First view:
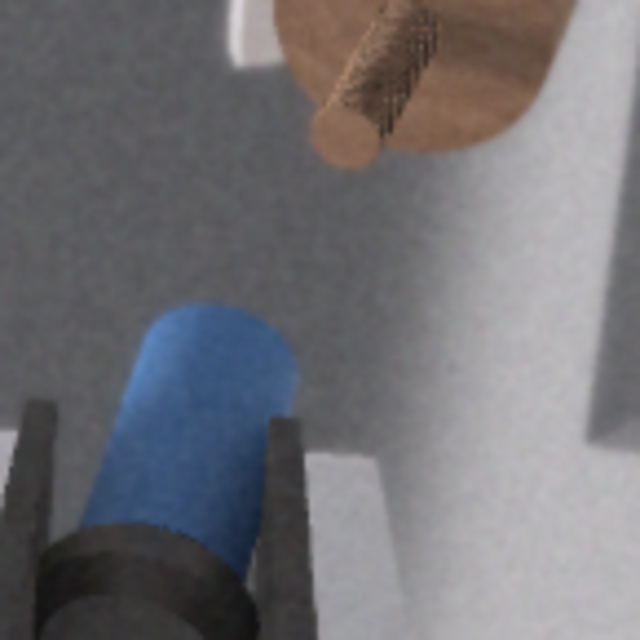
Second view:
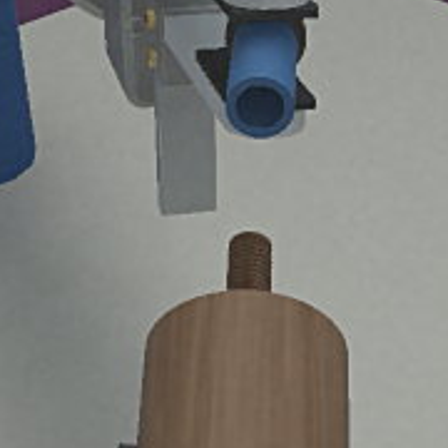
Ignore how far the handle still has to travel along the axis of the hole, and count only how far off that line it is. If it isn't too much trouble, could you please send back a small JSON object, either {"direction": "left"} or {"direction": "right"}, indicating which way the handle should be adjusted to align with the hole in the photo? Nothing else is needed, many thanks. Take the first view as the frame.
{"direction": "left"}
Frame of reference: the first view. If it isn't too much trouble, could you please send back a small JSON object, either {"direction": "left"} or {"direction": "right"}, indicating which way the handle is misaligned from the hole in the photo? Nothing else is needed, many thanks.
{"direction": "right"}
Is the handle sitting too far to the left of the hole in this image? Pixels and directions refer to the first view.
No
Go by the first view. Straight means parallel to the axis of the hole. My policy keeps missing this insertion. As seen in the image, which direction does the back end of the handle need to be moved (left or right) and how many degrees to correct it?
Left, 9 degrees
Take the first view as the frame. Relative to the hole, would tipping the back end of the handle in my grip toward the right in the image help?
No
